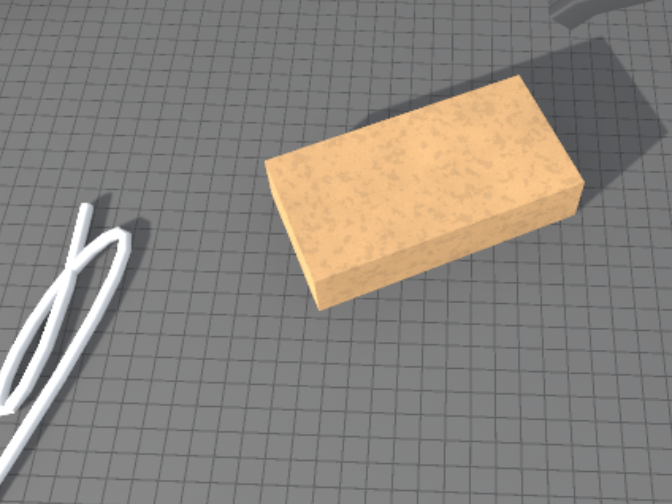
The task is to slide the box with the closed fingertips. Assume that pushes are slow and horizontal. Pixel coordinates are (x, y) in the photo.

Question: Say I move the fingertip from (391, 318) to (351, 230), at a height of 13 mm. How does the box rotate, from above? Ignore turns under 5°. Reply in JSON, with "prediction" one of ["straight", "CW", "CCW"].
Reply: {"prediction": "CW"}
